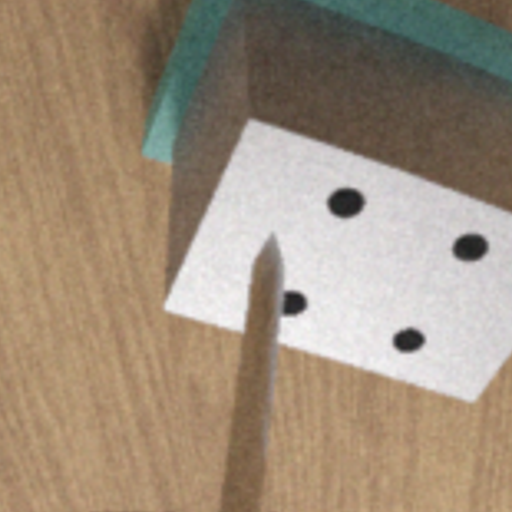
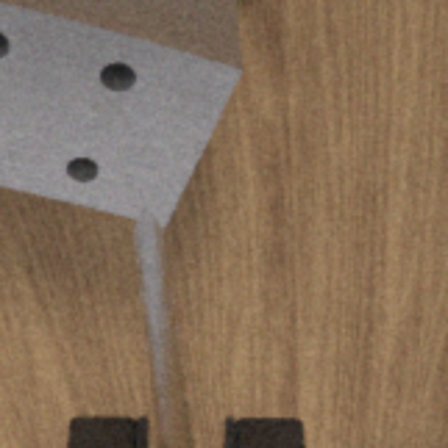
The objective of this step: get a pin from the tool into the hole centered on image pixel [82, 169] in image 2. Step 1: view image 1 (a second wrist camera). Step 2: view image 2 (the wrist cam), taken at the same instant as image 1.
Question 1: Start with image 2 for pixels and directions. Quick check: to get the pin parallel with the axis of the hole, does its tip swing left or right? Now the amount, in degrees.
Right, 5°

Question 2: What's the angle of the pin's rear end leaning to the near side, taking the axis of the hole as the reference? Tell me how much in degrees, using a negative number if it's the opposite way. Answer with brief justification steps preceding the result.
If it were straight, the pin would be seen about 41° from end-on
It's seen about 35° from end-on
Its rear end leans 41 - 35 = 6° to the near side, so its tip points to the far side
Answer: 6

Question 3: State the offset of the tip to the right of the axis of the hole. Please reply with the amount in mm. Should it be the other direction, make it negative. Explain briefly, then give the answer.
Tip at [144, 206], hole at [82, 169]
Gap along the axis ≈ 9.3 mm
Pushed straight in, it lands at [146, 173]
Its miss has a component of 63.6 px right
Scale that way ≈ 5.71 px/mm
Offset = 63.6 / 5.71 = 11.1 mm
Answer: 11.1
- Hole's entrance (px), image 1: [346, 203]
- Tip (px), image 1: [272, 233]
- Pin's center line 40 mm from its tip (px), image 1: [245, 463]
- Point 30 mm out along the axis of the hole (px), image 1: [365, 337]
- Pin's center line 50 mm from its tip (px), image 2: [173, 422]
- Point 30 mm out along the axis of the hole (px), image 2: [68, 289]
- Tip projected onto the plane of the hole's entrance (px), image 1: [270, 195]
